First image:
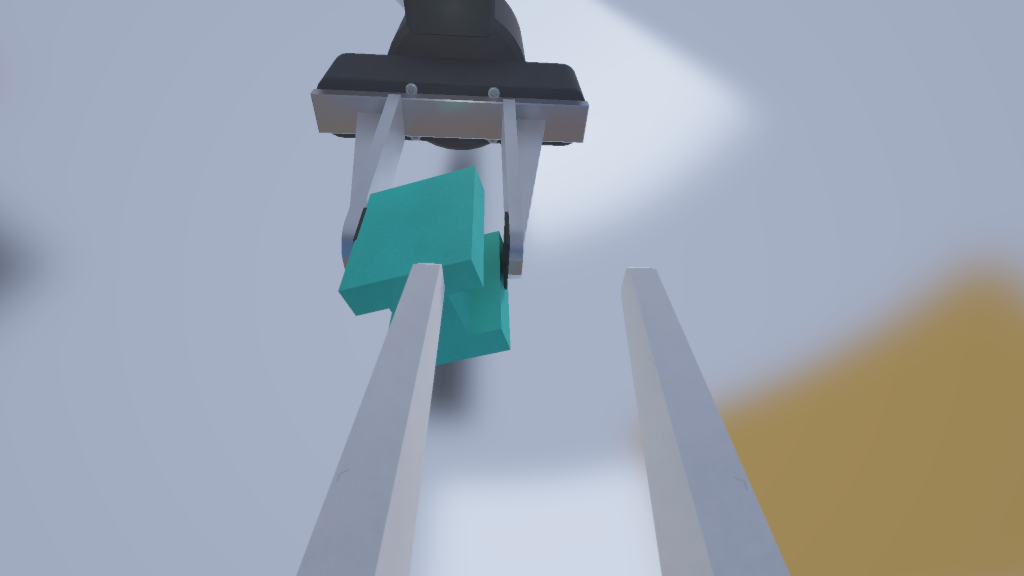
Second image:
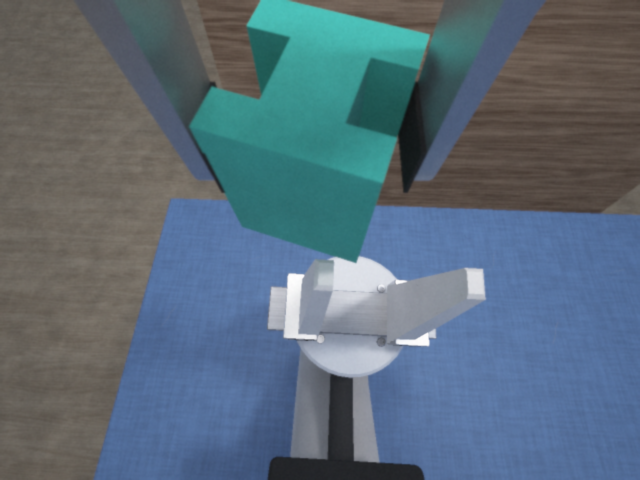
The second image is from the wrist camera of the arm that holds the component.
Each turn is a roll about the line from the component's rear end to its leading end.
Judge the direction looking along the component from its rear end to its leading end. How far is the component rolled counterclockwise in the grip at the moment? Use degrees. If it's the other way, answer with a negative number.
-19

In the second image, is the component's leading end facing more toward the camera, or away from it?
away

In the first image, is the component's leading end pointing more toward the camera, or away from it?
toward

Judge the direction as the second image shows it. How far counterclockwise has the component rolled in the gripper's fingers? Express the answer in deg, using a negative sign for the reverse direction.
-19

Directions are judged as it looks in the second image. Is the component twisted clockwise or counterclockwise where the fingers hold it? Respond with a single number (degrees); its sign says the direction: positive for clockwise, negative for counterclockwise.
19
